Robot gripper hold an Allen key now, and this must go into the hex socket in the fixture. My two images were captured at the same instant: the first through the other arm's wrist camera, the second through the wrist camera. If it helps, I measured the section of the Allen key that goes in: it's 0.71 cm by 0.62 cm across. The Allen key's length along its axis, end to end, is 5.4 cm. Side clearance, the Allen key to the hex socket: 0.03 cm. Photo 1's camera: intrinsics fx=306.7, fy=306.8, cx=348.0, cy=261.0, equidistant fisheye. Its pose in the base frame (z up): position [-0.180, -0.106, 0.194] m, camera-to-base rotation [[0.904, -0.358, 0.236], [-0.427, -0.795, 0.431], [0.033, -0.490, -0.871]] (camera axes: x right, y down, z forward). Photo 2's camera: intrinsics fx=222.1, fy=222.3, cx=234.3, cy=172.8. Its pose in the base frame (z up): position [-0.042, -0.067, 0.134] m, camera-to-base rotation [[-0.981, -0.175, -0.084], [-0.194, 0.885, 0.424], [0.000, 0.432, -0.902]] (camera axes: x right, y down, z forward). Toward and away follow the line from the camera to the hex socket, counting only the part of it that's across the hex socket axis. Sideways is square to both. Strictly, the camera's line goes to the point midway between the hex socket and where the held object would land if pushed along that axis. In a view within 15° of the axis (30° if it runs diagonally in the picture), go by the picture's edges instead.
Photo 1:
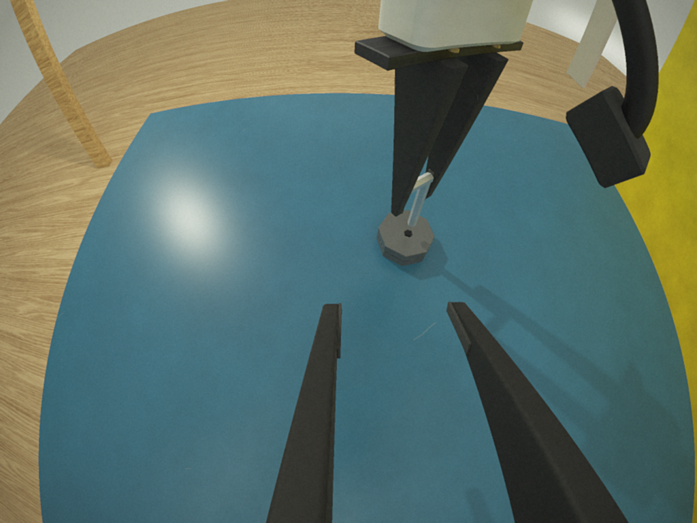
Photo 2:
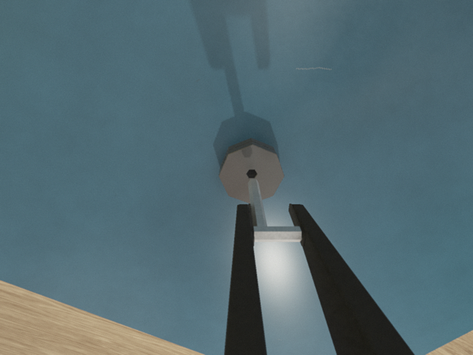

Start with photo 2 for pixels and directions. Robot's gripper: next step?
It's lined up and straight, so push it straight in.
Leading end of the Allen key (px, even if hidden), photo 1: x=411, y=224
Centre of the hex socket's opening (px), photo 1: x=408, y=233
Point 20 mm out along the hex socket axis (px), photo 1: x=413, y=218
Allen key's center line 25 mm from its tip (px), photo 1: x=418, y=203
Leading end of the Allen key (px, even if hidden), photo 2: x=253, y=182
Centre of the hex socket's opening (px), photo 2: x=251, y=174
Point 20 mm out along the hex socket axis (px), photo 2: x=253, y=187
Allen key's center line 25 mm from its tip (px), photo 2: x=256, y=203
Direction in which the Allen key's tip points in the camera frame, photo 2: [0.00, -0.43, 0.90]
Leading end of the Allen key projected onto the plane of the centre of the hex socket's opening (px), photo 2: x=251, y=174
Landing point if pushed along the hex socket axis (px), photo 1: x=408, y=233
